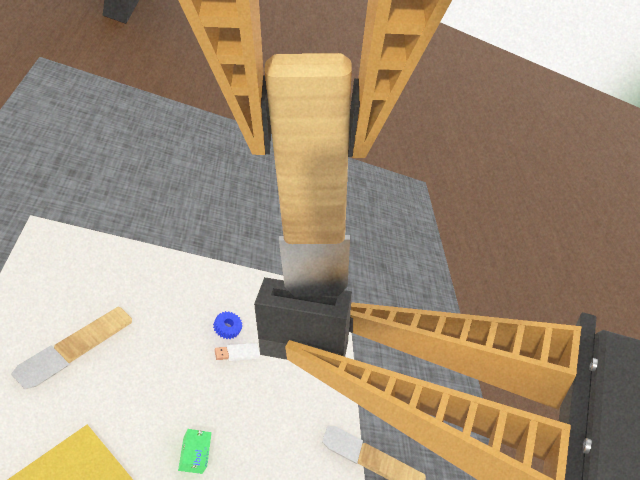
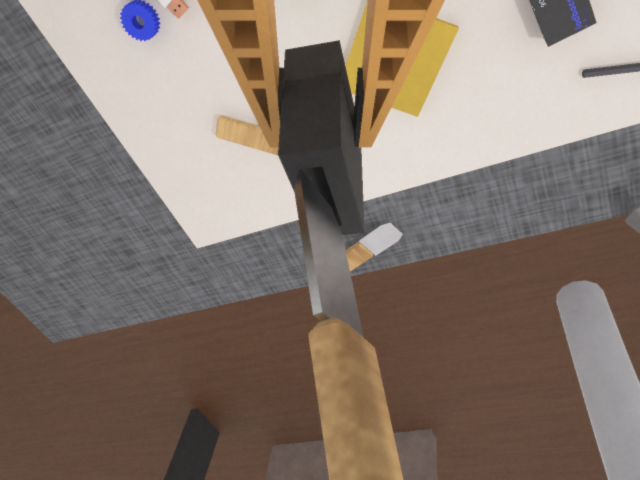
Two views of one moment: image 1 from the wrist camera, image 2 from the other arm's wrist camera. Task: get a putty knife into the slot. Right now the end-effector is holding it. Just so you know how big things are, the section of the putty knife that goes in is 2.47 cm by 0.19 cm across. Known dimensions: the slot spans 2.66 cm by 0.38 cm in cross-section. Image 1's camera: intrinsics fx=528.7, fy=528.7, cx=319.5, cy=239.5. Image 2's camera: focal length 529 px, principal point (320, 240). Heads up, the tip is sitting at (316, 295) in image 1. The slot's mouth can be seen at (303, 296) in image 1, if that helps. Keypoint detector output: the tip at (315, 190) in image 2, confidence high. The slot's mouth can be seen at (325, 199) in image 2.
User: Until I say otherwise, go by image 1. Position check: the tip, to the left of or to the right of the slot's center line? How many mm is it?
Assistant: right, 5.2 mm
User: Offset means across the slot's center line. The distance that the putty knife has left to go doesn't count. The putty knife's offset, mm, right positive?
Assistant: 5.2 mm
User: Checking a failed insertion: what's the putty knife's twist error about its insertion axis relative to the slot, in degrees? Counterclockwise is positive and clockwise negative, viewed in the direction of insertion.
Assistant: 11.8°
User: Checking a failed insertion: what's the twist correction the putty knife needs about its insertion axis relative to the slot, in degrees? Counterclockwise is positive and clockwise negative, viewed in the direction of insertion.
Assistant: -11.8°
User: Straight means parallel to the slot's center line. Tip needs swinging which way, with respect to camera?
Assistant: Toward the camera.
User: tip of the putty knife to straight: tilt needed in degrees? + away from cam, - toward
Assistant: -9.3°
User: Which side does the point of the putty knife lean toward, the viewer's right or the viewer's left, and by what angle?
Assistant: The viewer's right, 1.5°
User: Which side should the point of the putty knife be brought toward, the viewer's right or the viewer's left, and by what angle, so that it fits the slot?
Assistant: The viewer's left, 1.5°
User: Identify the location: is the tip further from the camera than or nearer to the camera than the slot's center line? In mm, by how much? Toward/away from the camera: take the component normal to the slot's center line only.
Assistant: further, 0.4 mm
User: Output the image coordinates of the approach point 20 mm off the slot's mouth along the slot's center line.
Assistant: (303, 262)
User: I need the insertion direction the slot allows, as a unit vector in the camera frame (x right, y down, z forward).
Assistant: [-0.01, 0.72, 0.69]
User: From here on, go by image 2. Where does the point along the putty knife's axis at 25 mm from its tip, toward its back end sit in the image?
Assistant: (331, 277)
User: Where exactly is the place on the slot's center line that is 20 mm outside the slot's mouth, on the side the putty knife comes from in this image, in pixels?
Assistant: (325, 268)
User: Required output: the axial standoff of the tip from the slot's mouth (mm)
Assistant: 0.4 mm
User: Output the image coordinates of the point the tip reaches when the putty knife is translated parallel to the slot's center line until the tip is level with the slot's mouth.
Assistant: (315, 188)
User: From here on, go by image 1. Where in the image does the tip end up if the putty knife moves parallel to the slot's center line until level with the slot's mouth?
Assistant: (316, 295)
